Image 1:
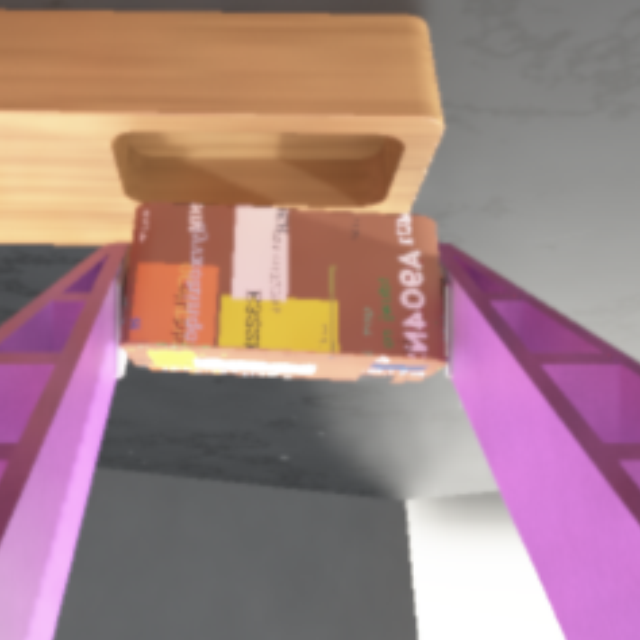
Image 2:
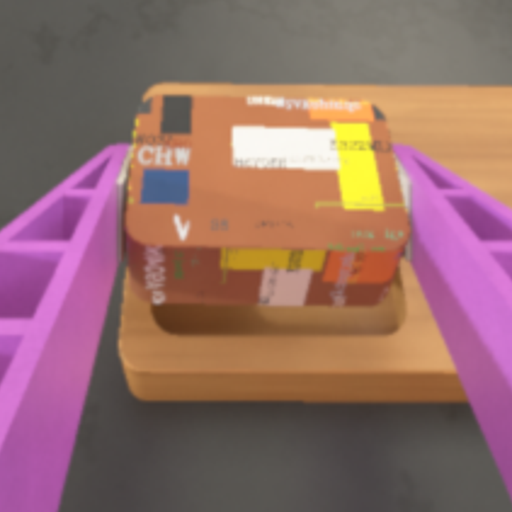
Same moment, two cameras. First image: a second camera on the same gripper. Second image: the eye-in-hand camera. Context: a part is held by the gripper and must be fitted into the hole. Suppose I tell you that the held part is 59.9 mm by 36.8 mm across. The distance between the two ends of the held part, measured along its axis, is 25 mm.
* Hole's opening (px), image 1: [256, 172]
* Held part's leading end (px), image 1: [281, 232]
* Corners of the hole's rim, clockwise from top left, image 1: [106, 130], [410, 134], [383, 208], [126, 204]
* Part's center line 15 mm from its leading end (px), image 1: [280, 309]
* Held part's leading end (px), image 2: [256, 224]
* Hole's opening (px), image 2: [275, 247]
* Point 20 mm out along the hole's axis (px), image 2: [280, 213]
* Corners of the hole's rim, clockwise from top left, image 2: [159, 172], [383, 174], [412, 336], [147, 335]
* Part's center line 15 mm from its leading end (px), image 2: [261, 189]
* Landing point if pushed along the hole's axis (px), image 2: [254, 246]
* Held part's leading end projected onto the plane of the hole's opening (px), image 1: [280, 173]
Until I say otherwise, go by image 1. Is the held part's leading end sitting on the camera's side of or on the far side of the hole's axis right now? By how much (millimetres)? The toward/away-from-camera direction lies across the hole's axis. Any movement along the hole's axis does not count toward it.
0.5 mm to the far side
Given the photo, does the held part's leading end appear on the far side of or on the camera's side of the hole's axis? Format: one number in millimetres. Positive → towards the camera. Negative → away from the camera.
-0.5
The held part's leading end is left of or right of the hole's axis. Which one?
Right
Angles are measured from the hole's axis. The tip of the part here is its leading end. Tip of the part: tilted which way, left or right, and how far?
2° to the right
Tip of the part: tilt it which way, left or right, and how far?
2° to the left
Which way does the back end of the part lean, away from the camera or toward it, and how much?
Away from the camera, 5 degrees.
